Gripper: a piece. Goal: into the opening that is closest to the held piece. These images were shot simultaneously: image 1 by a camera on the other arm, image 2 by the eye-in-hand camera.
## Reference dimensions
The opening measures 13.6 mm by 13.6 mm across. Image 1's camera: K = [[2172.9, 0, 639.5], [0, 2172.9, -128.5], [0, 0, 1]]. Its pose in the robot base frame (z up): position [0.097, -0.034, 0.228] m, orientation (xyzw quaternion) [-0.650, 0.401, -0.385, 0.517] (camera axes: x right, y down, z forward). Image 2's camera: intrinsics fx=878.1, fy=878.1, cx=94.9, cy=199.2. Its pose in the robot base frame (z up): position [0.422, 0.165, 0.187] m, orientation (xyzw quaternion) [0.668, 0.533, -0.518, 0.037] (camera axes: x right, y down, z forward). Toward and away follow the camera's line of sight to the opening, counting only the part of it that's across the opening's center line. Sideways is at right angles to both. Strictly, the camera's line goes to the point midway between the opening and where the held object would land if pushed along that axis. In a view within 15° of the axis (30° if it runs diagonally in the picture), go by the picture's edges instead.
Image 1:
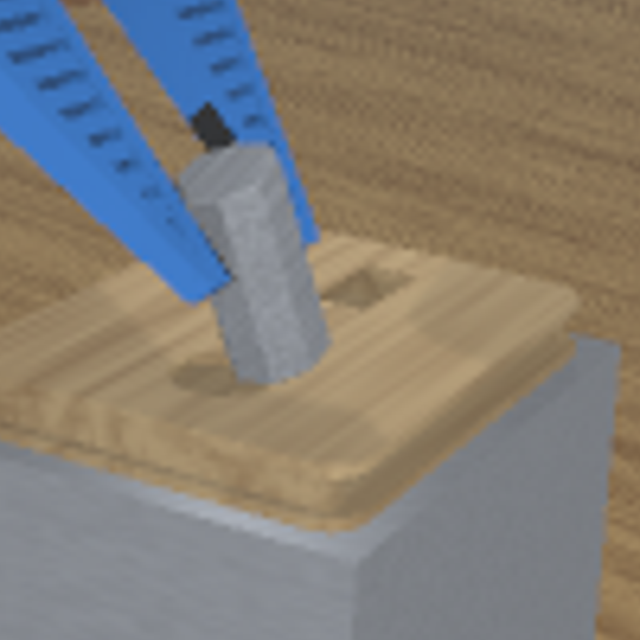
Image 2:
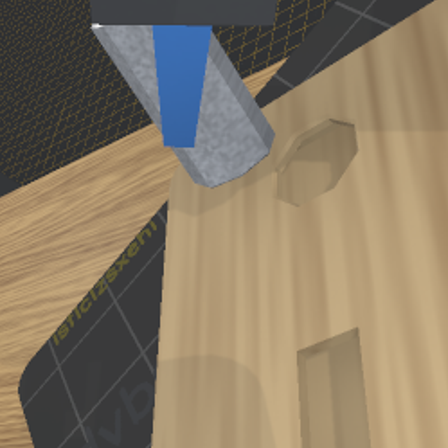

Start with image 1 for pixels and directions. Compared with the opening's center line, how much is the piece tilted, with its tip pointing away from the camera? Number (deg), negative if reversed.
12

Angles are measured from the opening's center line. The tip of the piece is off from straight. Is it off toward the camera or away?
away

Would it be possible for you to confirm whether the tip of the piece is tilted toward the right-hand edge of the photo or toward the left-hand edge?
It is tilted toward the right-hand edge.

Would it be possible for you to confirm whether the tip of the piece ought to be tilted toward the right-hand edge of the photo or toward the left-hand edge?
It ought to be tilted toward the left-hand edge.

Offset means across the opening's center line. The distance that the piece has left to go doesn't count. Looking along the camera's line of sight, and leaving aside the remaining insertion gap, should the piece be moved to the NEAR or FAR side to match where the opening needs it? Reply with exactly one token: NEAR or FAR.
FAR

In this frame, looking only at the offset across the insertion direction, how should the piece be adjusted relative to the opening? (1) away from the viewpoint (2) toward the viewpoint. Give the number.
1
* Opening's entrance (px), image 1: (223,372)
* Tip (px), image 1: (281,353)
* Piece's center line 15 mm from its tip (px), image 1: (252,258)
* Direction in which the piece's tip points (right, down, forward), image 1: [0.17, 0.90, 0.40]
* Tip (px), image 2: (235,160)
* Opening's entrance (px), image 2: (312,158)
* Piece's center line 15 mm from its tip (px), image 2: (182,77)
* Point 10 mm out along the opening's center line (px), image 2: (267,120)
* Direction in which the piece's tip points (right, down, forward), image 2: [0.56, 0.77, 0.31]
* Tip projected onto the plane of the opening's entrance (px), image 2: (259,179)
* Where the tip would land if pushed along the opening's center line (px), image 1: (278,393)
